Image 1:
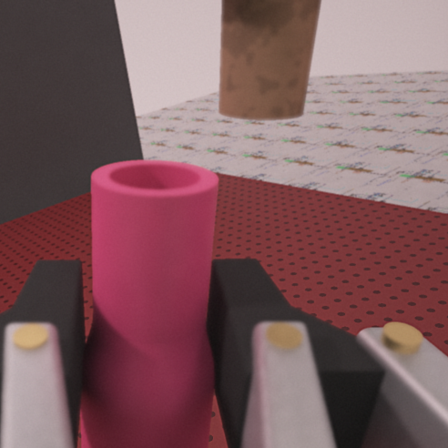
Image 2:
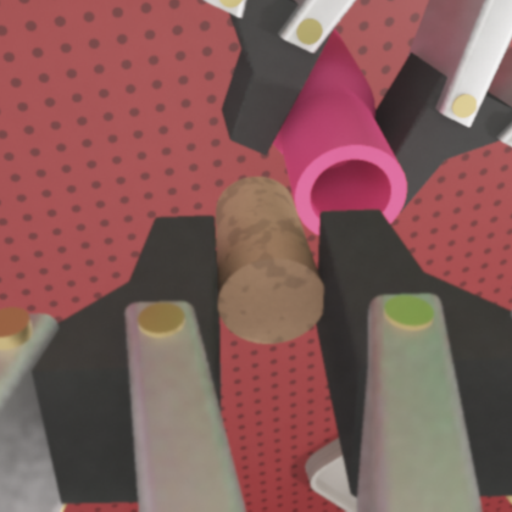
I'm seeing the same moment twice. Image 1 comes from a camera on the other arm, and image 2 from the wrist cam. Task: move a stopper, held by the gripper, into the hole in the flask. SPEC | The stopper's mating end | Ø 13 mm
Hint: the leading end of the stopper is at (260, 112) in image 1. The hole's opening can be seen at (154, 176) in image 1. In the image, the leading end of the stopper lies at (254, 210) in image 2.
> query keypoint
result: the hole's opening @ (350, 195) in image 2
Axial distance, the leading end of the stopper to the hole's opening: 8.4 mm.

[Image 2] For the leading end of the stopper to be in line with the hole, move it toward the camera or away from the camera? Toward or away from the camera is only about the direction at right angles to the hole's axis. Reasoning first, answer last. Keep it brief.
Image 2: tip at (254, 210), hole at (350, 195)
Image 1: tip at (260, 112), hole at (154, 176)
Let g be the gap along the axis, d the offset away from image 2's camera, and s the offset to the right in image 2
s ≈ -15.4 mm
In image 2 it looks -2.8 mm out along the axis: 0.53 g + 0.84 d + 0.1 s = -2.8
In image 1 it looks 9.9 mm out along the axis: 0.96 g + 0.19 d - 0.2 s = 9.9
Solving: g = 8.5 mm, d = -6.8 mm
Final answer: away
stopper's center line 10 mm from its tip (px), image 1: (266, 41)
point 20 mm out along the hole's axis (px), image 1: (160, 29)
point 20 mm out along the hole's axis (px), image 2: (377, 265)
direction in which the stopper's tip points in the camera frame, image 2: [-0.02, -0.49, 0.87]
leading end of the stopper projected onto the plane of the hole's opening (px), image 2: (251, 184)
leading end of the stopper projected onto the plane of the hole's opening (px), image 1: (253, 167)
